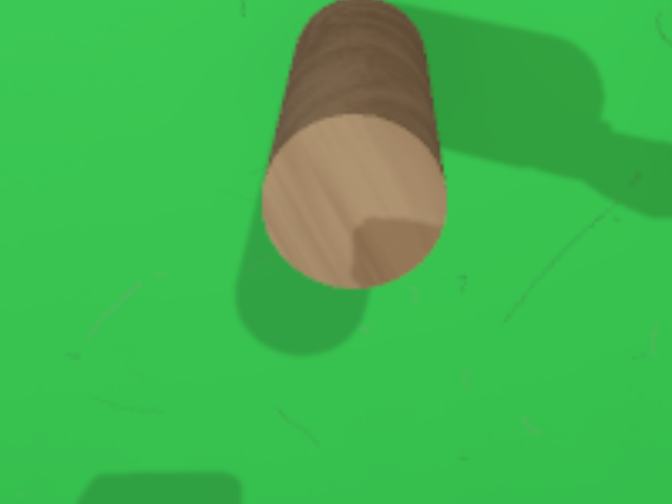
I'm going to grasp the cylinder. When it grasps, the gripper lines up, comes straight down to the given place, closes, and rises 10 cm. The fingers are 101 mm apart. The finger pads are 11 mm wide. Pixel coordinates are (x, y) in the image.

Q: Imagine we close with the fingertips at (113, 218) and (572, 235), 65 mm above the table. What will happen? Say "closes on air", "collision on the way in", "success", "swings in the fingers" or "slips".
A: slips
